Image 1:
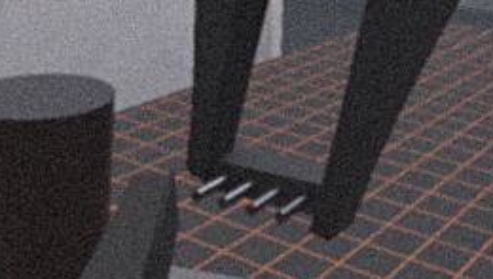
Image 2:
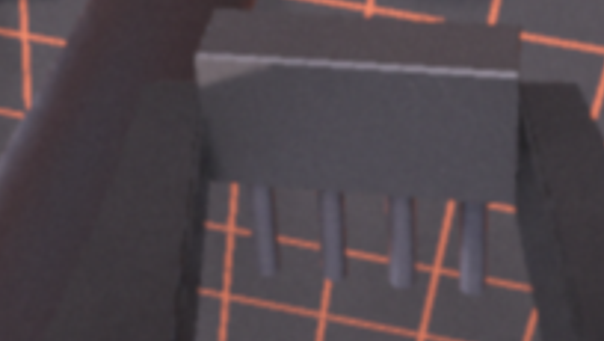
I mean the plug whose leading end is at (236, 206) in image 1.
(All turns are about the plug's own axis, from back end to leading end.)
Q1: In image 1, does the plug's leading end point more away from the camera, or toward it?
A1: Toward
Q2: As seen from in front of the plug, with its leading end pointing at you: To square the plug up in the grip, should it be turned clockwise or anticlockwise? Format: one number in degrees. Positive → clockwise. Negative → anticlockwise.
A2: 10
